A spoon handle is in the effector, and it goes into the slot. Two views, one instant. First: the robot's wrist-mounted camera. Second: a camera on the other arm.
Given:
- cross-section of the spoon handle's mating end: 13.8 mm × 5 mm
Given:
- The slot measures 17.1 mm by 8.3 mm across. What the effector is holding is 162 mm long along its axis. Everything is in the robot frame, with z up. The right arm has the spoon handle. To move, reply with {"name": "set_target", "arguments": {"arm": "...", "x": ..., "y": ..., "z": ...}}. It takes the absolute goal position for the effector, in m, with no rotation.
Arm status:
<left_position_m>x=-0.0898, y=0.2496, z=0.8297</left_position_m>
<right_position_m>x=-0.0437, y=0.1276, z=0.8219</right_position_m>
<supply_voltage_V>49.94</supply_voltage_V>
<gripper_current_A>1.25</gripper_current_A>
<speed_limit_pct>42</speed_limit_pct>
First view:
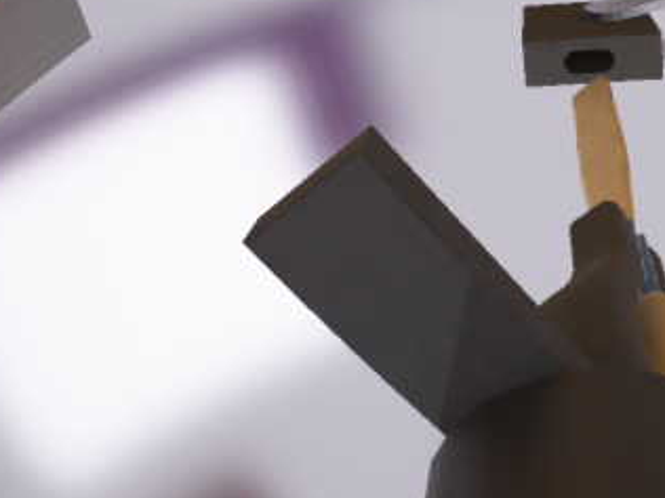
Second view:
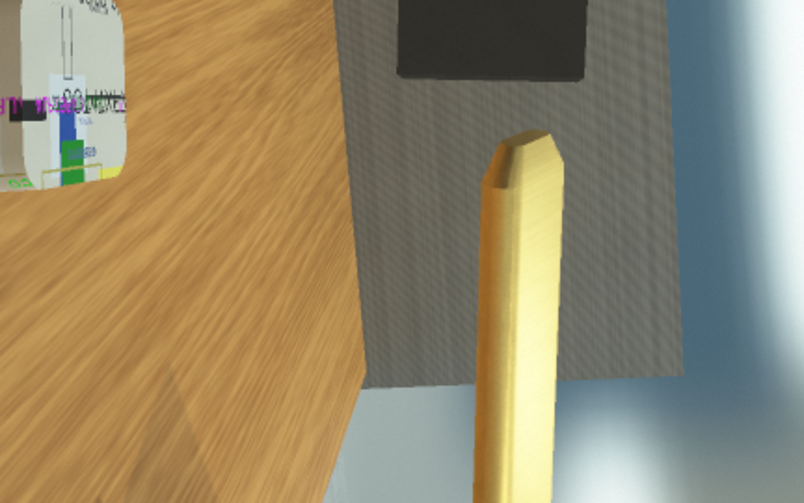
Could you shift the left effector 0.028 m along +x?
{"name": "set_target", "arguments": {"arm": "left", "x": -0.0618, "y": 0.2496, "z": 0.8297}}
